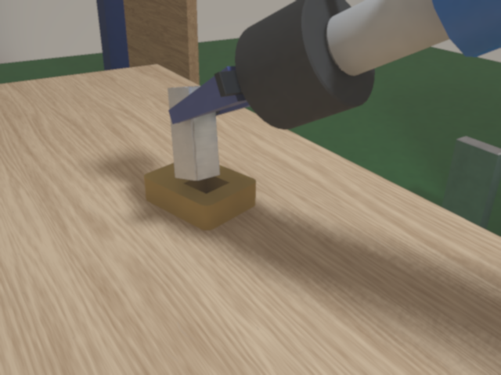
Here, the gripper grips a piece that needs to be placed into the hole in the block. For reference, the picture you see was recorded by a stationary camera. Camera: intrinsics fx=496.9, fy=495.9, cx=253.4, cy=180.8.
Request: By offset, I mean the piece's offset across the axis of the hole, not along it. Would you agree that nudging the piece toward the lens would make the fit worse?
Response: Yes
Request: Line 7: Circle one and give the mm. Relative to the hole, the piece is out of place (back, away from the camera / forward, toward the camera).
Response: Forward, toward the camera, 6 mm
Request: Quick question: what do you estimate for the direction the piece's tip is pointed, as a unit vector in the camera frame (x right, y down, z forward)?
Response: [0.05, 0.98, 0.21]
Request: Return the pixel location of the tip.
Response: (197, 176)
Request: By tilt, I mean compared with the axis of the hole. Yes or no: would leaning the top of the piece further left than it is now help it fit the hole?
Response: no
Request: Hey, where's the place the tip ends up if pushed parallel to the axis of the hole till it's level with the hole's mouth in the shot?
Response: (197, 186)
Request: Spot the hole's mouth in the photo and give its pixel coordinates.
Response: (206, 182)
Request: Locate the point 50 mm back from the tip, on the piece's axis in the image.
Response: (193, 120)
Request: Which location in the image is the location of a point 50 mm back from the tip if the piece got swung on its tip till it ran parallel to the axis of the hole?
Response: (195, 124)
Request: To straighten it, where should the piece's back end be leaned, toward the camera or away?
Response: It should be leaned toward the camera.
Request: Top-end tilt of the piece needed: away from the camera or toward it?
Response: The top end needs tilting 15° toward the camera.
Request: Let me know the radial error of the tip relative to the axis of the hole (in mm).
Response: 10 mm
